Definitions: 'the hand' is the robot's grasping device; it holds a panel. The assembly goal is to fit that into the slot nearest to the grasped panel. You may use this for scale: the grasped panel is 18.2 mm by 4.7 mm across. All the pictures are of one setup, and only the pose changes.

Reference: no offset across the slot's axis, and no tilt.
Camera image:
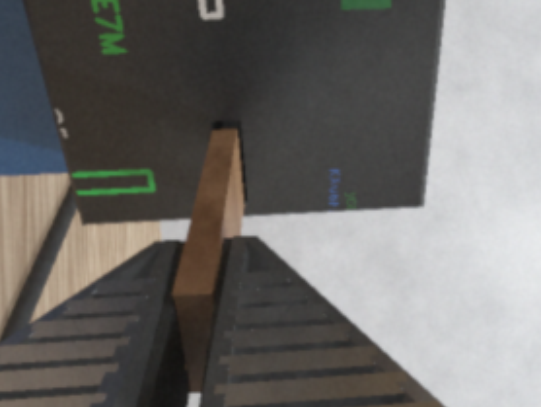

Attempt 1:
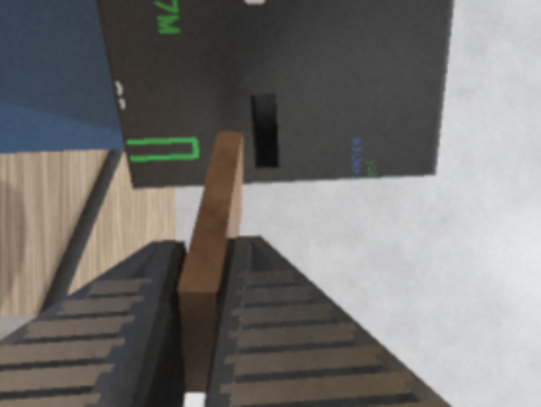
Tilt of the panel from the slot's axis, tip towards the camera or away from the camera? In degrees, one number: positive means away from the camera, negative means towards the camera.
0

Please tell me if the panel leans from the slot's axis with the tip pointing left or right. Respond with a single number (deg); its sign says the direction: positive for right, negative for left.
0

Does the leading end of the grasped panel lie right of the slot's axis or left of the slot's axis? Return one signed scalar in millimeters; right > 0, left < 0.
-6
